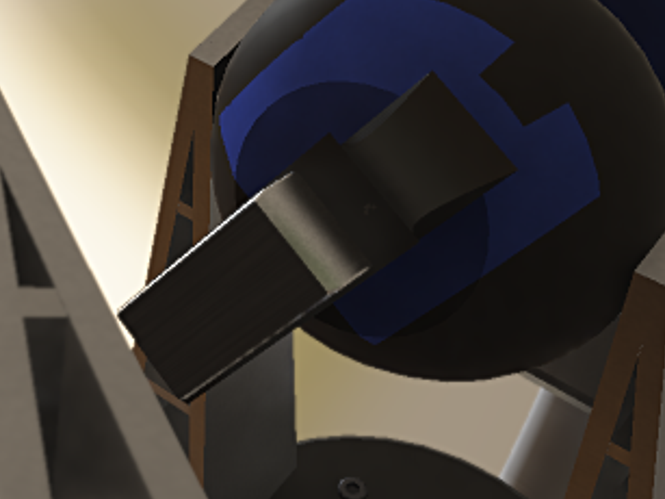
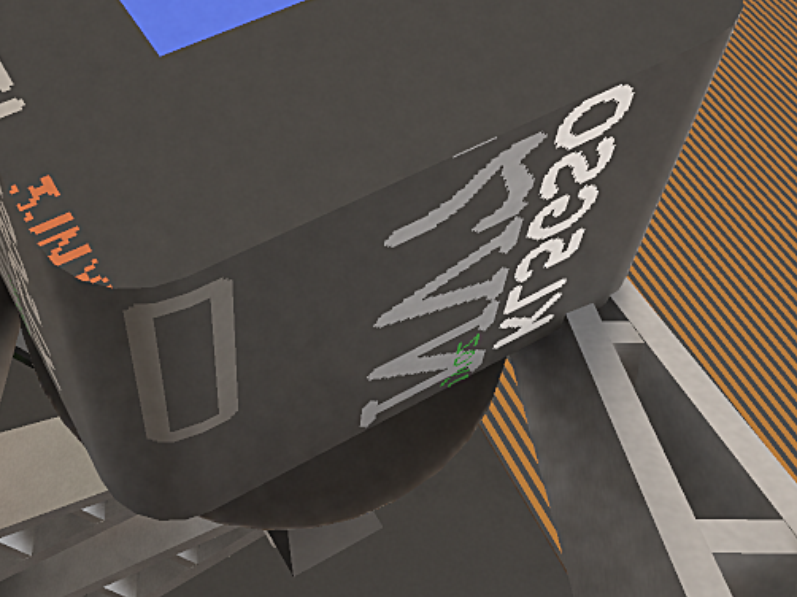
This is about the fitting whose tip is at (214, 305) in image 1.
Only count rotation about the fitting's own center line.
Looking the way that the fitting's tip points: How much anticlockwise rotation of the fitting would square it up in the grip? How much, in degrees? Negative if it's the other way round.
-29

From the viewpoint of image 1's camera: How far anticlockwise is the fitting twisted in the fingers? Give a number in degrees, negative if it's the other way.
-29

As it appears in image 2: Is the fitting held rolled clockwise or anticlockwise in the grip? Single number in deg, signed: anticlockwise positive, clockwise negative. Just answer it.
+29
